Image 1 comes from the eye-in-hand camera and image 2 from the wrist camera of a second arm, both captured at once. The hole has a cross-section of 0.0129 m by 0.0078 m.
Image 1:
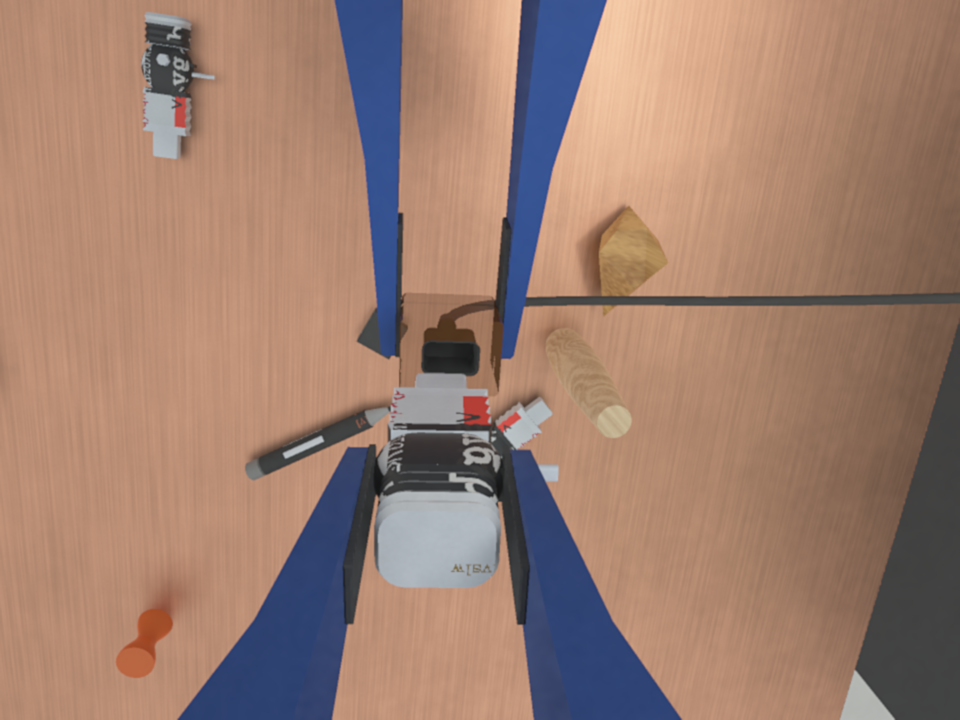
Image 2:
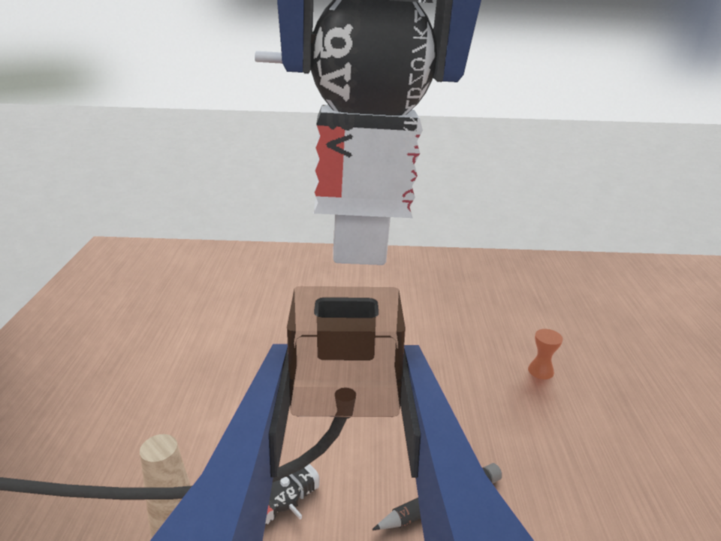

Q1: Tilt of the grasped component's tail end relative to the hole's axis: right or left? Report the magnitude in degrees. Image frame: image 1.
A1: left, 2.3 degrees

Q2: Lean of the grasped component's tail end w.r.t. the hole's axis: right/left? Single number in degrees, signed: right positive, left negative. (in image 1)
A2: -2.3

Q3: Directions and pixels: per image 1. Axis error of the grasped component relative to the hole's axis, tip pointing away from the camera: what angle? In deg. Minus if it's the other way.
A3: 0.9

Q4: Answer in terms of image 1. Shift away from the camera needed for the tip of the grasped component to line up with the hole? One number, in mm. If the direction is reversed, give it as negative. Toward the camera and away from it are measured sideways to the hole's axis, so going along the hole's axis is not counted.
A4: -2.1

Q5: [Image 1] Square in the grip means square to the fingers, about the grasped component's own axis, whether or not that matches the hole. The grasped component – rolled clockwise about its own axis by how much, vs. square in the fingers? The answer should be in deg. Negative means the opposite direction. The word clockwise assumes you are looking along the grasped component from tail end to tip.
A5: 0.0
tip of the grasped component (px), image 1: (441, 385)
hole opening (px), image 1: (450, 358)
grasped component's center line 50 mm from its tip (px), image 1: (438, 502)
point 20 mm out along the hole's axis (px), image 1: (454, 392)
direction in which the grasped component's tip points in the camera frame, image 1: [-0.04, -0.35, 0.93]
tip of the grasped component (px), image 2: (359, 258)
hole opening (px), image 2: (346, 307)
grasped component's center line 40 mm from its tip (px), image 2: (372, 61)
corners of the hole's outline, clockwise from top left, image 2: (318, 298), (375, 298), (376, 316), (316, 316)
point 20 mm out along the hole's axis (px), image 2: (347, 222)
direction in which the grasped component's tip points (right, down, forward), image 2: [-0.06, 0.89, 0.45]
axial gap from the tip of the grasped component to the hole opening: 10.8 mm
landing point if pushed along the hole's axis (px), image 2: (358, 301)
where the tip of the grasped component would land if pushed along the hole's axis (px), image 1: (439, 368)
